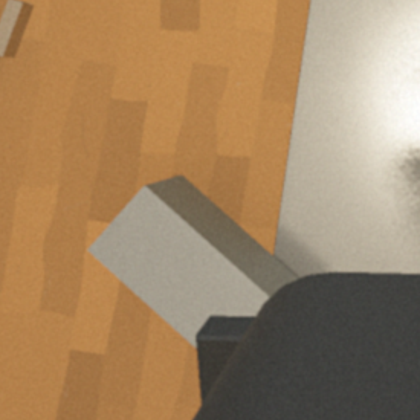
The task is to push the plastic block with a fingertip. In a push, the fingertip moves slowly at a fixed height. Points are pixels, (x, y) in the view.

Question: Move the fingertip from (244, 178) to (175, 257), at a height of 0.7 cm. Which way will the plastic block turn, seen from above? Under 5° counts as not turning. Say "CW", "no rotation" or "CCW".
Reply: CCW
